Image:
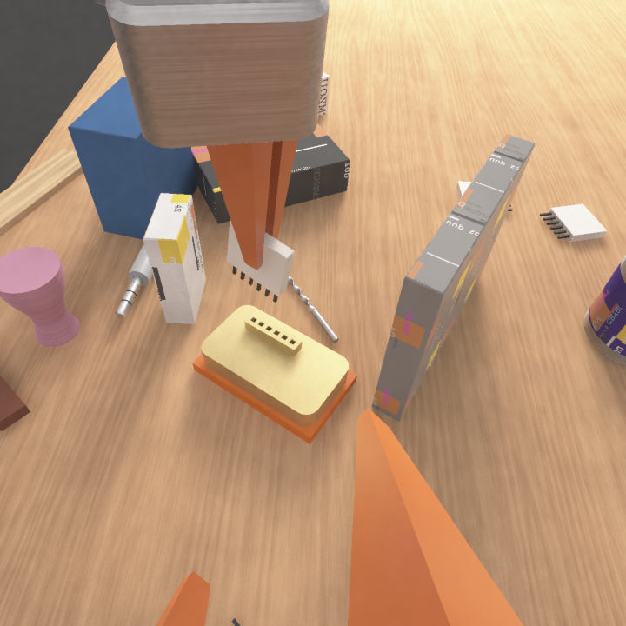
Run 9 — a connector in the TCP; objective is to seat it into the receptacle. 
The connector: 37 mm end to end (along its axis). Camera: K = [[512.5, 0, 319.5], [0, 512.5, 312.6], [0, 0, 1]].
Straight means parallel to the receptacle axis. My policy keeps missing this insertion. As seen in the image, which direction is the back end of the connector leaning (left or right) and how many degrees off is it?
Right, 8 degrees
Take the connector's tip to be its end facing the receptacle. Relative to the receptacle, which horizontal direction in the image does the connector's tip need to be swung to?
Right
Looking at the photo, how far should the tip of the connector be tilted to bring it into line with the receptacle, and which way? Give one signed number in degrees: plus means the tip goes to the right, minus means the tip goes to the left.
8°
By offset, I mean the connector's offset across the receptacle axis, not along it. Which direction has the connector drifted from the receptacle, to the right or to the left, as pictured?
It has drifted to the left.
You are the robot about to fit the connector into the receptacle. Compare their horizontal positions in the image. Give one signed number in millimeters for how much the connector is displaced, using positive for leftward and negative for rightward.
+8 mm
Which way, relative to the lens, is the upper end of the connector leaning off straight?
Toward the lens
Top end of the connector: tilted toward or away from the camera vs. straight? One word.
toward
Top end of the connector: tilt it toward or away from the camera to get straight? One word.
away
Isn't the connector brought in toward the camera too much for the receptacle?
No
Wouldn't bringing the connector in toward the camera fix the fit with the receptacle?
Yes
